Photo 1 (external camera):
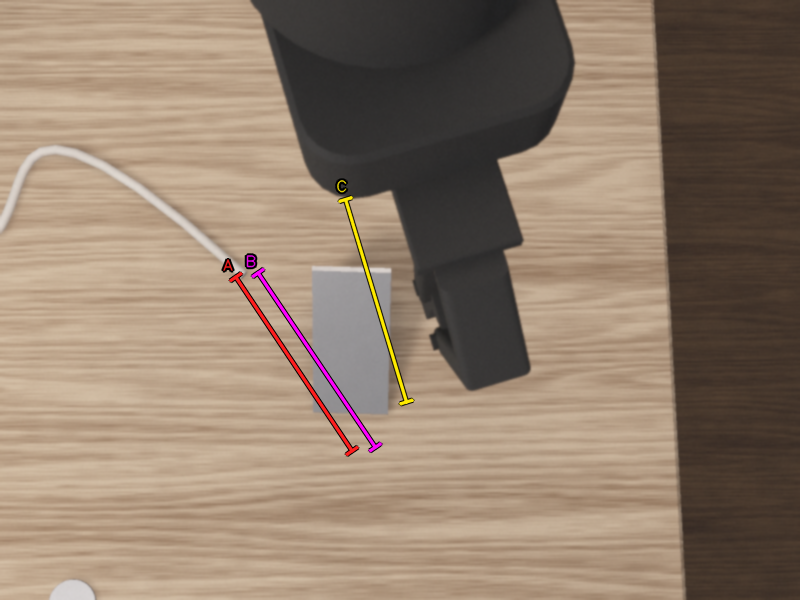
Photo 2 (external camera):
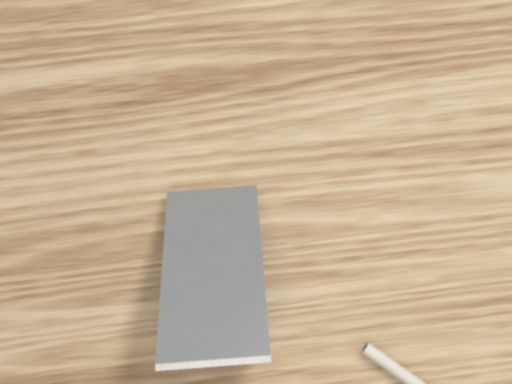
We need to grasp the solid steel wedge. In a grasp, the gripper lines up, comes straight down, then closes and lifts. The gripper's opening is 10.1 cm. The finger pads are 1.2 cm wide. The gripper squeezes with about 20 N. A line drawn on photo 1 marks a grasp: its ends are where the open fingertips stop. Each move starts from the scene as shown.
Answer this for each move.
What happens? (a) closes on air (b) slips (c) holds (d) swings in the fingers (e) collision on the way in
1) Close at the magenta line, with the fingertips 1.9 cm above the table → b
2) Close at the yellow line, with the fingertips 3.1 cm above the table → b
